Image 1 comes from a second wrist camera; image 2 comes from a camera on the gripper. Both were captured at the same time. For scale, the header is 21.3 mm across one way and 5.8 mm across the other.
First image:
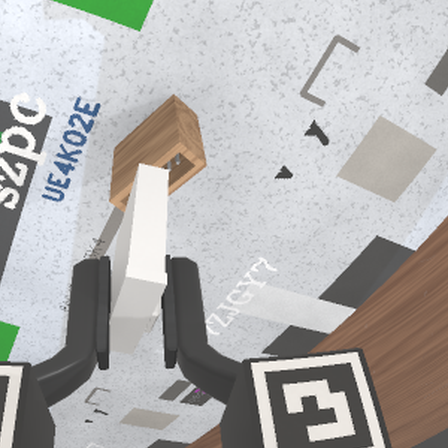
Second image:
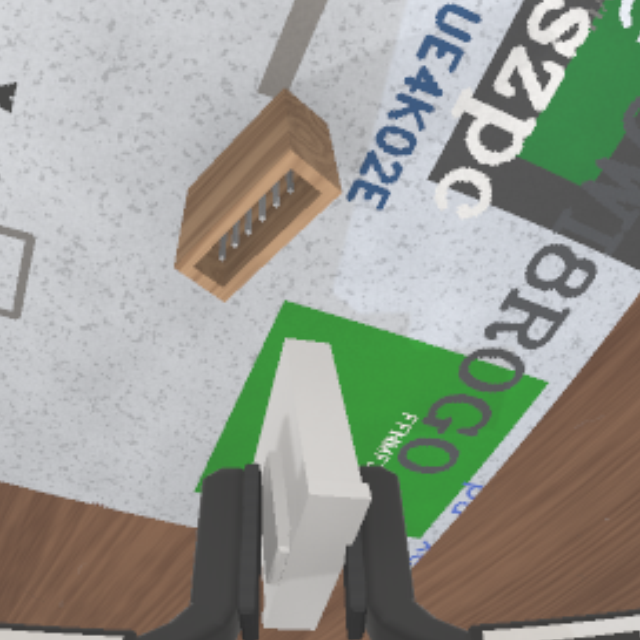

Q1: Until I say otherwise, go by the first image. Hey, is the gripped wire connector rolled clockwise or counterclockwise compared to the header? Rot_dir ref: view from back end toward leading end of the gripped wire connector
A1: Counterclockwise
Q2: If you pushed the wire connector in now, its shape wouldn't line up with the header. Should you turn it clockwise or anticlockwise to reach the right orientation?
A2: Turn it clockwise.
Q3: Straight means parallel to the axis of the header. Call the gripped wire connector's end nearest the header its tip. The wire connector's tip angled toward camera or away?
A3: toward
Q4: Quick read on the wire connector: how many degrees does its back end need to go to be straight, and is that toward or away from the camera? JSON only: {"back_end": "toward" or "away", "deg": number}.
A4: {"back_end": "toward", "deg": 4}
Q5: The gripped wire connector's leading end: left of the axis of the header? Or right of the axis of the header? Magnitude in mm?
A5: Left, 3.5 mm
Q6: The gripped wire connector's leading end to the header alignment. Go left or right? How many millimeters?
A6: Right, 3.5 mm
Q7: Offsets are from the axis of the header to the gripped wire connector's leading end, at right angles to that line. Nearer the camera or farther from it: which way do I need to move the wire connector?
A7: Farther from it.
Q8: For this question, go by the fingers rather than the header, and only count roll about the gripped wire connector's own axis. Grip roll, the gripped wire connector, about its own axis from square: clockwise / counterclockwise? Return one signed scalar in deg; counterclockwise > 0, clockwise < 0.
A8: -13
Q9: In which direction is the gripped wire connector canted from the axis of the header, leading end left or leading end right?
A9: Right
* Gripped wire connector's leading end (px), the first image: [141, 205]
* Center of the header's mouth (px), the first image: [156, 184]
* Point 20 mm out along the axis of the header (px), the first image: [158, 239]
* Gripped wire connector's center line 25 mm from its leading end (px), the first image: [130, 313]
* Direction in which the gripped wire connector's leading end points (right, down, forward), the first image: [0.10, -0.68, 0.72]
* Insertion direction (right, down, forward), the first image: [0.04, -0.63, 0.77]
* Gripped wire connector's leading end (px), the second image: [289, 405]
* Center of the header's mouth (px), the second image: [255, 230]
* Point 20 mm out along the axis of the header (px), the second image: [254, 314]
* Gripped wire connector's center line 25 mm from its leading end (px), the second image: [311, 560]
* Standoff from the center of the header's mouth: 23.1 mm
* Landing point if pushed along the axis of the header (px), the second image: [284, 300]
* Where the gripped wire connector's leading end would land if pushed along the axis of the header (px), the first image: [141, 142]
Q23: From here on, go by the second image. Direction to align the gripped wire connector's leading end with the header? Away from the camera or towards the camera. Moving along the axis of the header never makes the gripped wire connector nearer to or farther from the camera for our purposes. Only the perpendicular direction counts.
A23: Towards
